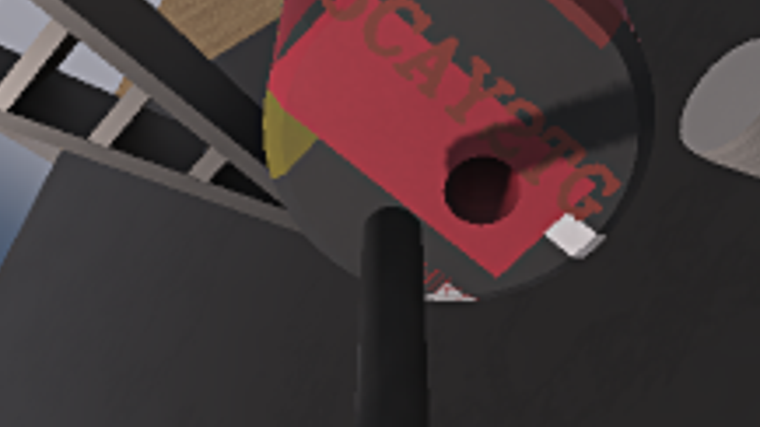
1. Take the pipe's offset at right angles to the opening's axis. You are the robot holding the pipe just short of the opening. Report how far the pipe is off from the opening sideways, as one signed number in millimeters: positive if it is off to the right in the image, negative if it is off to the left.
-9.5 mm
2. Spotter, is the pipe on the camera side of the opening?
Yes
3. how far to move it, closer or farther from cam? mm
farther, 1.3 mm
